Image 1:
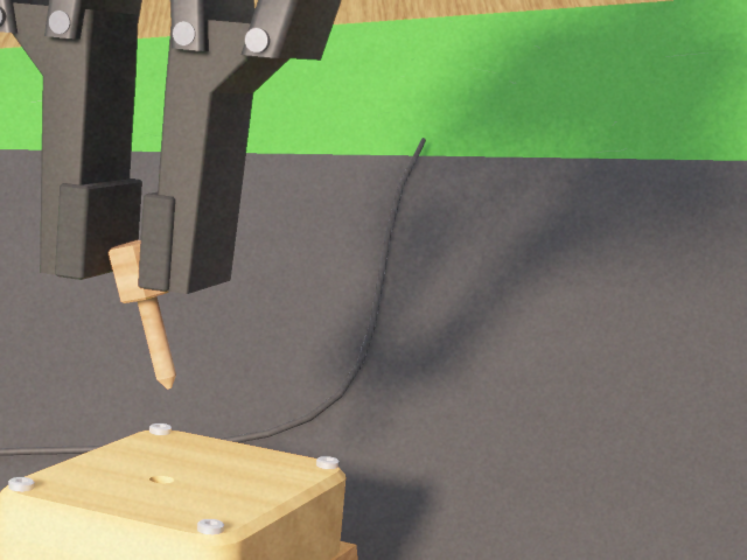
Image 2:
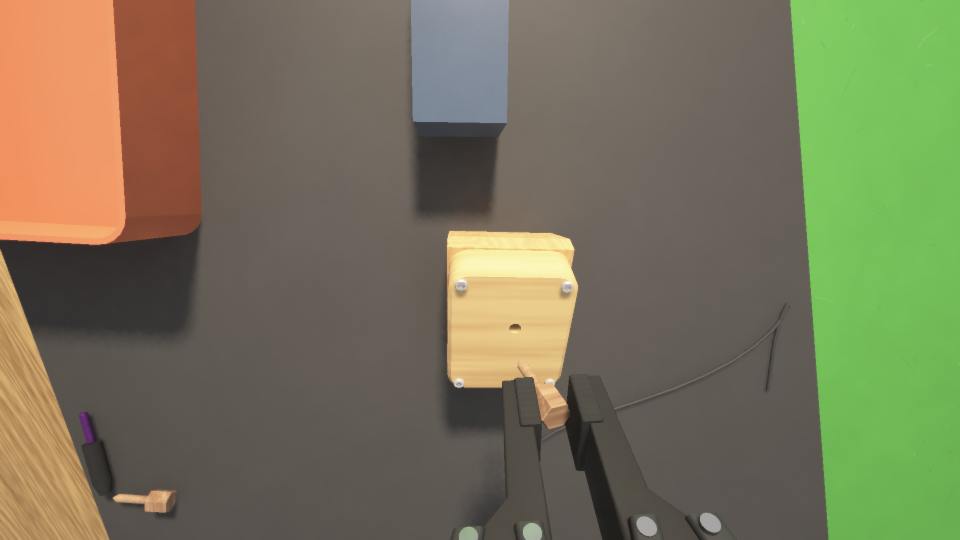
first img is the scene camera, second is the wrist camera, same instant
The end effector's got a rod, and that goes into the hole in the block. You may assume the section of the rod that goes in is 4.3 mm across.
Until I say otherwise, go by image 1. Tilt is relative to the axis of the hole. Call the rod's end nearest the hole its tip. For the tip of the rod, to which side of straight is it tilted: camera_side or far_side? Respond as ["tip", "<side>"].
["tip", "camera_side"]
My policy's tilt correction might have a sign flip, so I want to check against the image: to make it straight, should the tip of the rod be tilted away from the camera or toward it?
The tip should be tilted away from the camera.
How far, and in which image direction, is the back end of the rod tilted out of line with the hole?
17.7° to the left
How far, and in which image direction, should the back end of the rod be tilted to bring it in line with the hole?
17.7° to the right
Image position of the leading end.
(169, 388)
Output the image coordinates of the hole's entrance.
(161, 479)
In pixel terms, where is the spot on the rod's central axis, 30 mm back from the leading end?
(135, 251)
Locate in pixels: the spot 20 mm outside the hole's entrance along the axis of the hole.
(168, 388)
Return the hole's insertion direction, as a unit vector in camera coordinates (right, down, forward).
[-0.09, 0.98, 0.15]
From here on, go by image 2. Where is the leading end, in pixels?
(519, 360)
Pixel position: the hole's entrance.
(515, 328)
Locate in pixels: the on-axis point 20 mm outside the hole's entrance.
(520, 360)
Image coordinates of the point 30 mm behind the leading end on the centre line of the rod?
(555, 413)
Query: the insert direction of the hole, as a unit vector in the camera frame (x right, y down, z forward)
[-0.03, -0.53, 0.85]
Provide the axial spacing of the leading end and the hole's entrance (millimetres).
20.2 mm
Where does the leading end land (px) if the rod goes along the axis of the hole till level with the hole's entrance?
(514, 328)
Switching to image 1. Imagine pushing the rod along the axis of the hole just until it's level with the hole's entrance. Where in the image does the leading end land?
(162, 479)
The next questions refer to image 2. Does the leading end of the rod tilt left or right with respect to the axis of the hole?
left
